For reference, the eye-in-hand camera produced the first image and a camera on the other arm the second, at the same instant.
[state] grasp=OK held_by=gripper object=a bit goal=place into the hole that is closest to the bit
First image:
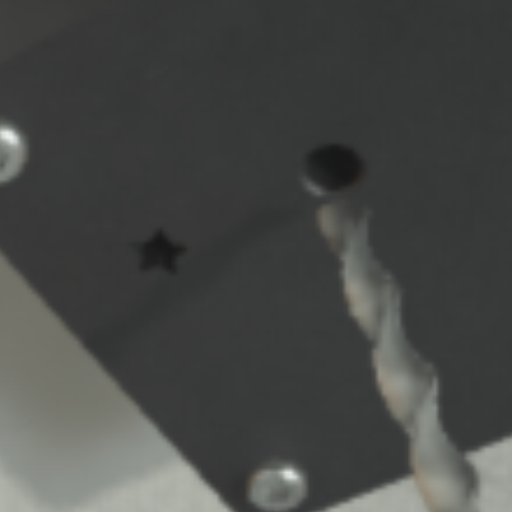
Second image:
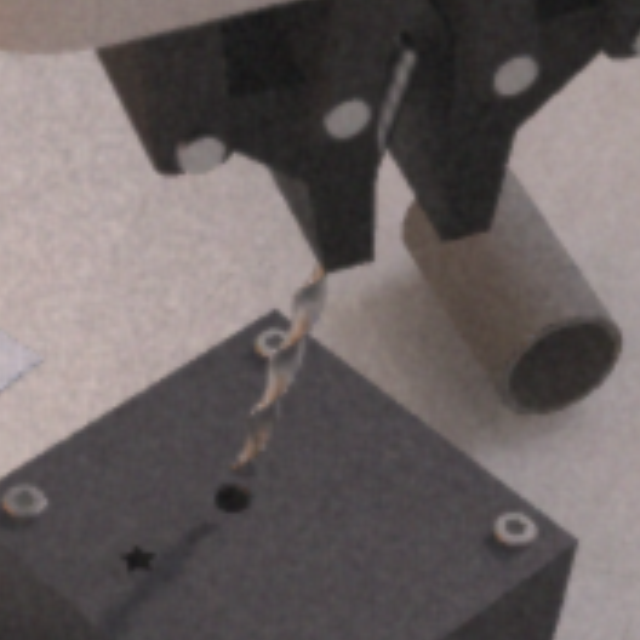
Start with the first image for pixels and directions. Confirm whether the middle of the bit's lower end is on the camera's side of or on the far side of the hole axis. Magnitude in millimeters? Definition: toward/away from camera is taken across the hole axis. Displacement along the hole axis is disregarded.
0.3 mm to the far side
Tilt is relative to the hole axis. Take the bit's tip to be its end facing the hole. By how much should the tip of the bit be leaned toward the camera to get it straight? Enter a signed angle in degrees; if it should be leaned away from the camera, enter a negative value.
2°
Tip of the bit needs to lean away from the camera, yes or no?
No
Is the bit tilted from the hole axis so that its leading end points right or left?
left
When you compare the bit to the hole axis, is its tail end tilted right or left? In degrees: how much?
13° right
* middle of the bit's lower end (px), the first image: x=341, y=210
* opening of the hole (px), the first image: x=332, y=170
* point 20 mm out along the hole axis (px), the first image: x=330, y=347
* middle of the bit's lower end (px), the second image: x=241, y=472
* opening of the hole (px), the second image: x=232, y=498
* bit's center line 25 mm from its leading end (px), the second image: x=303, y=313
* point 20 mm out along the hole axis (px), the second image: x=244, y=379
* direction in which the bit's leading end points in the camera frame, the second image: [-0.23, 0.68, 0.69]
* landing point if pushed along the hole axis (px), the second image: x=238, y=499
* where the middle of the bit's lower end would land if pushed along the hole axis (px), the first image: x=341, y=174
